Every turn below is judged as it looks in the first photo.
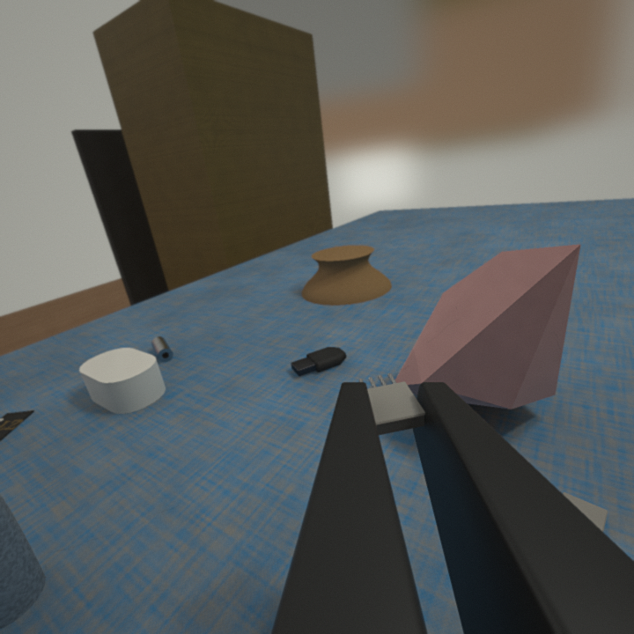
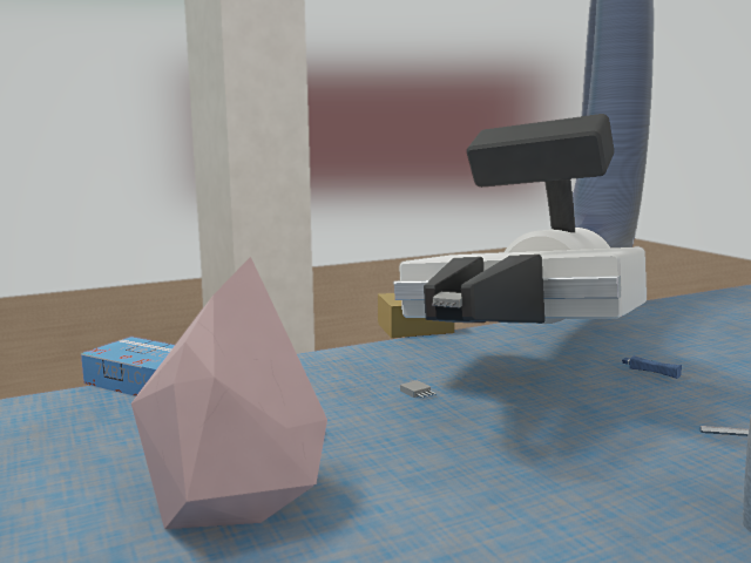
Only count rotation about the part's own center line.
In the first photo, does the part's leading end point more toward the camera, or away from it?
Away

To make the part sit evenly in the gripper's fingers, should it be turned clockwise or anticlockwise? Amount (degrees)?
Clockwise, 7°
